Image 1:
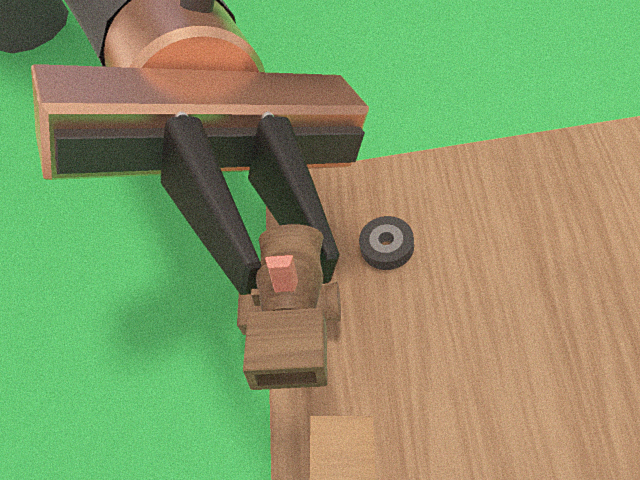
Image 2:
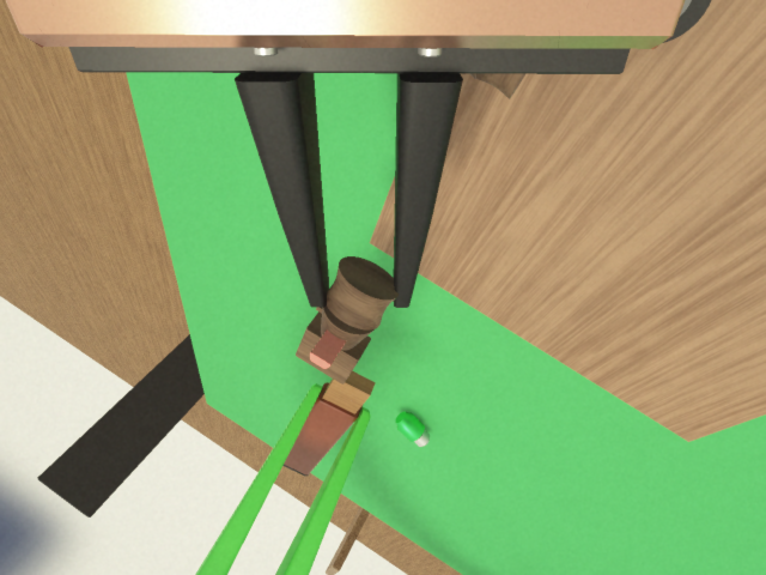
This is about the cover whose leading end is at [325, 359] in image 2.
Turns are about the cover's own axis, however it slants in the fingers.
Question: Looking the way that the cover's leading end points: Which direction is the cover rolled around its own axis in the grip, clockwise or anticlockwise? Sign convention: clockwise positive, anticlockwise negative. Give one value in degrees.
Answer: +23
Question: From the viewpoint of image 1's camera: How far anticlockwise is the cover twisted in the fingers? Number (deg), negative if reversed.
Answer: +23
